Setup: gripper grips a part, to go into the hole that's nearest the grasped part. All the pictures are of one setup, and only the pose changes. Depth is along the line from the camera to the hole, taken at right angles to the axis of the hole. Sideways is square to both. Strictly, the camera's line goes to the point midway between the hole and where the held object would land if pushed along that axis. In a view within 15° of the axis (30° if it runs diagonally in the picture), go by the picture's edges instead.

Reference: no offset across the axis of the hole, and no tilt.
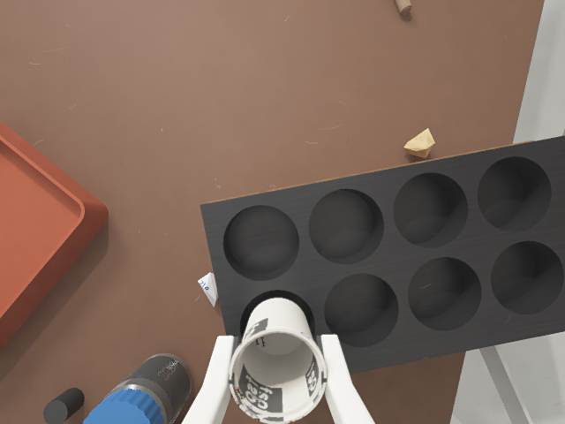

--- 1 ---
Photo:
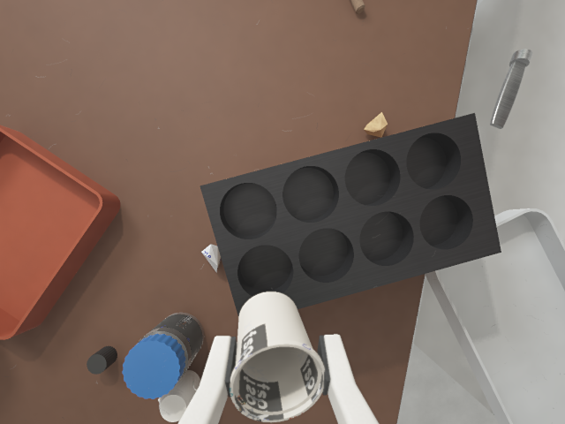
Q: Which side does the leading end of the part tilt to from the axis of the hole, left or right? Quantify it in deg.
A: Left, 6°

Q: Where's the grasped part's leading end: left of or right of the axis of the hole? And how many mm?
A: Right, 2 mm
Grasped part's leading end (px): (268, 318)
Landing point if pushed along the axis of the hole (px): (269, 283)
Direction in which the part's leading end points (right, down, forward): [-0.15, -0.26, 0.95]

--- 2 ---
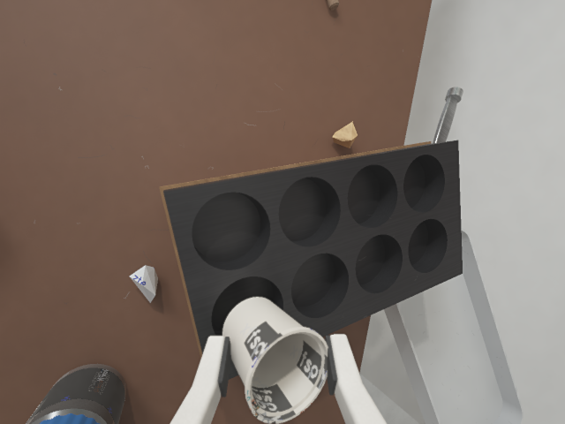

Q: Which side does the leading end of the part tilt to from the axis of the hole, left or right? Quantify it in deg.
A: Left, 5°

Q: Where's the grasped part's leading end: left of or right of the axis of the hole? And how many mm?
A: Left, 2 mm
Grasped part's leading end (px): (252, 326)
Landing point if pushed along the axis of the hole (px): (248, 320)
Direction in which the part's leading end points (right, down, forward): [-0.48, -0.11, 0.87]

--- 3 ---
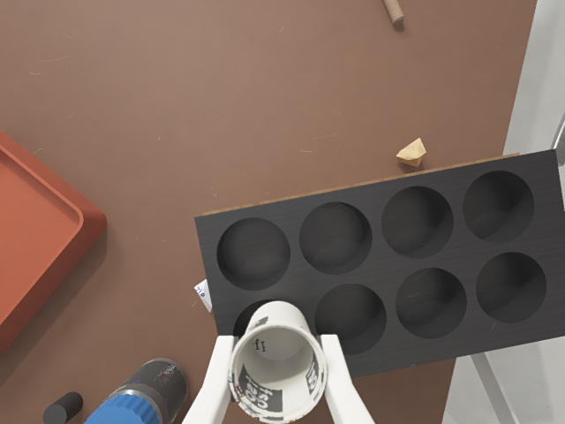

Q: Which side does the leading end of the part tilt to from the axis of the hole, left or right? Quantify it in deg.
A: 0°

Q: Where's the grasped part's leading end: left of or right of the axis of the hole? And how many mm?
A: Right, 4 mm
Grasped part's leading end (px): (278, 331)
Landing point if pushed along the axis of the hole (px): (278, 326)
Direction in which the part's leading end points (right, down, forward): [-0.01, 0.06, 1.00]

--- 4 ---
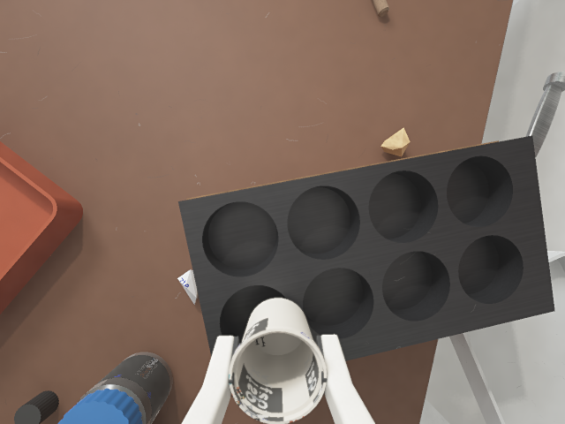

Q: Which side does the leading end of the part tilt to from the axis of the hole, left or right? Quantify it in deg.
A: Right, 4°

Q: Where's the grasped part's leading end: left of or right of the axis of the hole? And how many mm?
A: Right, 10 mm
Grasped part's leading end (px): (277, 327)
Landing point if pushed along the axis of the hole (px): (277, 324)
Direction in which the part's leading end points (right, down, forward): [-0.02, -0.04, 1.00]

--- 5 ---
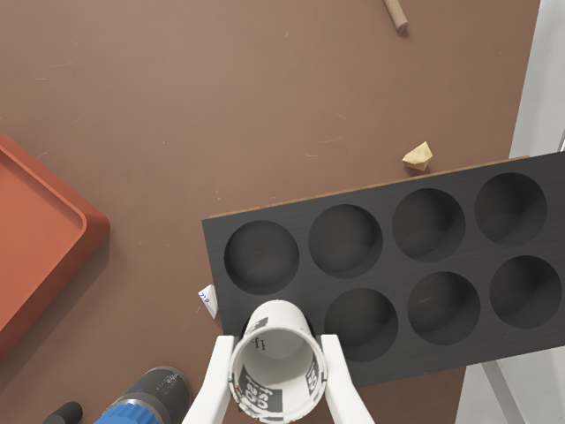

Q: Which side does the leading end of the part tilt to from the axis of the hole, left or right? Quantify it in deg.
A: 0°

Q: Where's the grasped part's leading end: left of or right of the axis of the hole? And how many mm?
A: 0 mm
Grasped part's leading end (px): (277, 329)
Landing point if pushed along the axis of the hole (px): (277, 329)
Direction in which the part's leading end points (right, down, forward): [-0.02, 0.02, 1.00]

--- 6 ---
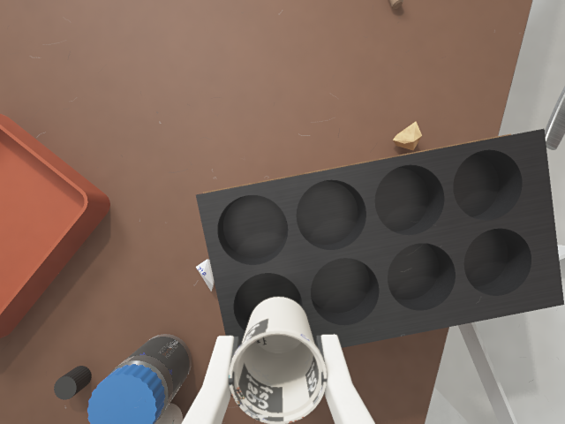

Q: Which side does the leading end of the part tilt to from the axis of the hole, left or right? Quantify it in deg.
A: Right, 1°

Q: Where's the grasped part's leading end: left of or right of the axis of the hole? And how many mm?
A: Right, 6 mm
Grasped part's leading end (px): (278, 325)
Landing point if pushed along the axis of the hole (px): (278, 313)
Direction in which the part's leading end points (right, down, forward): [-0.01, -0.07, 1.00]
